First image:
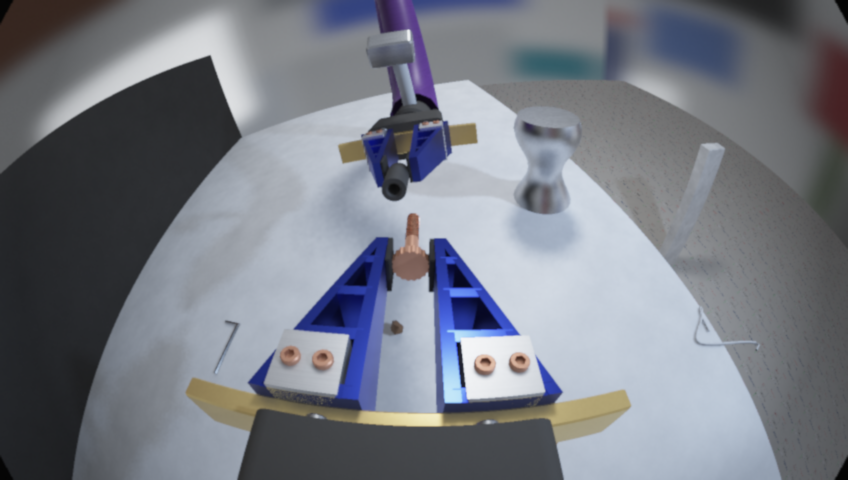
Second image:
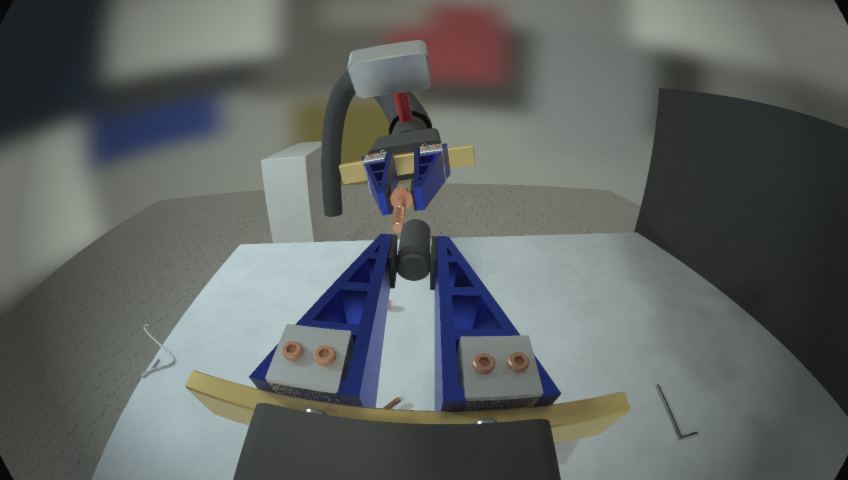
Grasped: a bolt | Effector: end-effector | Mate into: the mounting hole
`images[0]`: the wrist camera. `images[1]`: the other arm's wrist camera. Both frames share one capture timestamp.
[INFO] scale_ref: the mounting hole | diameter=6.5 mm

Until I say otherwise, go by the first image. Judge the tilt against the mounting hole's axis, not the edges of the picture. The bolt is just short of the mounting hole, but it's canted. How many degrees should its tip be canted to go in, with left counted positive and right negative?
-2°

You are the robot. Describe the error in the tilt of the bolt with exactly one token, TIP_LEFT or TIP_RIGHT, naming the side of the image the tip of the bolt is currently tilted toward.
TIP_LEFT

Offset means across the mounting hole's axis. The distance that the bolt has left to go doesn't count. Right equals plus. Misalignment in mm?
12.2 mm

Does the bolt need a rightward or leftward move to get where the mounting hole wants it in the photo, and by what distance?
Leftward, 12.2 mm

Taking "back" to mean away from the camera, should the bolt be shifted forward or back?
forward

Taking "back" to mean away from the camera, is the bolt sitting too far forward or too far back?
too far back

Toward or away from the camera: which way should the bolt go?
Toward the camera
